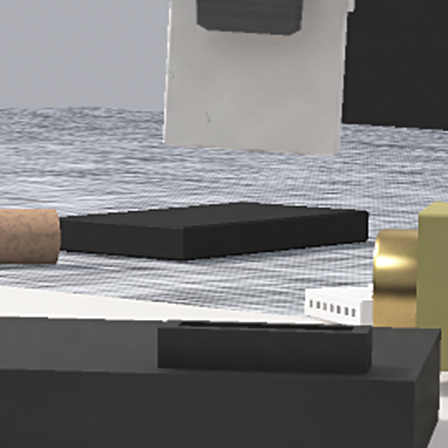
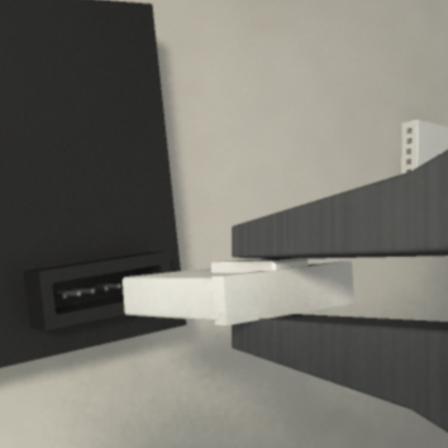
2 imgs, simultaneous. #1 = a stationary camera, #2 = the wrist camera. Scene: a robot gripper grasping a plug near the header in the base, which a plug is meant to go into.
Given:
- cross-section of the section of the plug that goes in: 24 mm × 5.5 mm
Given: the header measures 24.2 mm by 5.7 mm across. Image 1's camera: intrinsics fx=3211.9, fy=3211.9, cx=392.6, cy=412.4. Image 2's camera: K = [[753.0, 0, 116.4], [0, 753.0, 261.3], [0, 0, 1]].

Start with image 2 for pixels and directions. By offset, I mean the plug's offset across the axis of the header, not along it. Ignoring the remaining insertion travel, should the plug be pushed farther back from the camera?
Yes.
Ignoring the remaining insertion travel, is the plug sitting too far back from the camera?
No.
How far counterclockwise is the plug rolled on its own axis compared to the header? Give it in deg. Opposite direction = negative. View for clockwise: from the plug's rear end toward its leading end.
-3.2
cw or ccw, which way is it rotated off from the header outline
cw
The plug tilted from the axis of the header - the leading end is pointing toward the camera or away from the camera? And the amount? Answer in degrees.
toward, 2.2°
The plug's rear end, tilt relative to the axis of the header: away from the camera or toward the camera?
away
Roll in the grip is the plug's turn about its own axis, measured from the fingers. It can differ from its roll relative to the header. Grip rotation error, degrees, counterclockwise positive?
+5.0°
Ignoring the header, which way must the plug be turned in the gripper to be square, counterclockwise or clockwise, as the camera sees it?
It must be turned clockwise in the gripper.
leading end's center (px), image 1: [251, 149]
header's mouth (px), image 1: [266, 326]
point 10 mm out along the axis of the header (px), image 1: [267, 254]
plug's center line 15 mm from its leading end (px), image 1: [257, 40]
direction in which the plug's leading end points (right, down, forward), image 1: [-0.06, 0.99, 0.14]
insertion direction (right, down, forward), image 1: [-0.02, 0.99, 0.14]
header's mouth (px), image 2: [110, 288]
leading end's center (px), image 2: [183, 288]
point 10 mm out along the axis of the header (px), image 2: [143, 289]
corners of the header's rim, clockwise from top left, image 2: [52, 282], [160, 264], [163, 293], [55, 315]
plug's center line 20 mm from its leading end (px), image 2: [283, 290]
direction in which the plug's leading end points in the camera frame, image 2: [-0.60, 0.01, 0.80]
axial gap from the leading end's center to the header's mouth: 24.4 mm
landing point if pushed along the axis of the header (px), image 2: [98, 285]
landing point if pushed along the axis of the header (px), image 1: [248, 325]
